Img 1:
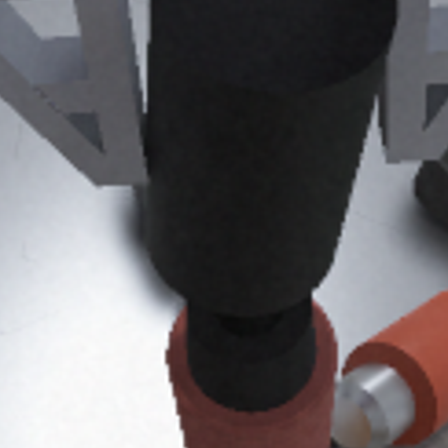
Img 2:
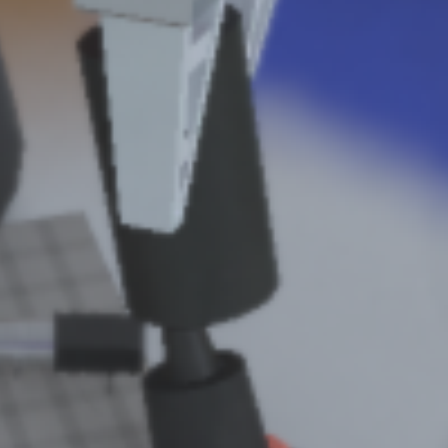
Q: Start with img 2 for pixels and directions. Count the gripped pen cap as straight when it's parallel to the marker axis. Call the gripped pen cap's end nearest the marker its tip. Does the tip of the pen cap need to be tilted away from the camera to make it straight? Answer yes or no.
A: no

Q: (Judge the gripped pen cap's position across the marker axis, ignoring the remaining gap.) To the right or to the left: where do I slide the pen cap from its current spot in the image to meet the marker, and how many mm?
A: To the left, 2.9 mm

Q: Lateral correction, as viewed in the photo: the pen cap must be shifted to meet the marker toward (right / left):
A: Left

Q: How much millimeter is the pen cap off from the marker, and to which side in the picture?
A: 2.9 mm to the right

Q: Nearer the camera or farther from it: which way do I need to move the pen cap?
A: Farther from it.

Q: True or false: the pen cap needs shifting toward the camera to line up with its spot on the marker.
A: False
